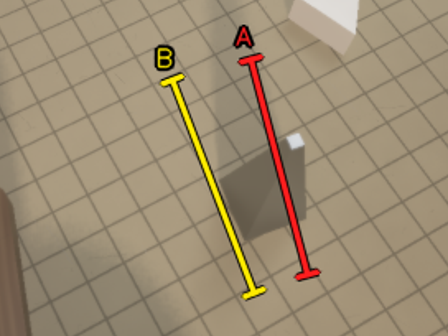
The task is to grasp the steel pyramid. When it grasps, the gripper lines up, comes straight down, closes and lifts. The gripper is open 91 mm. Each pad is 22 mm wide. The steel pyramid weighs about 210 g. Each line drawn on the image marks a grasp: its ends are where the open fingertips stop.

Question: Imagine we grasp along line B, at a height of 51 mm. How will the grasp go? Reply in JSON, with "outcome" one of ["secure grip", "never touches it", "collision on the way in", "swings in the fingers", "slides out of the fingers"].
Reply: {"outcome": "never touches it"}
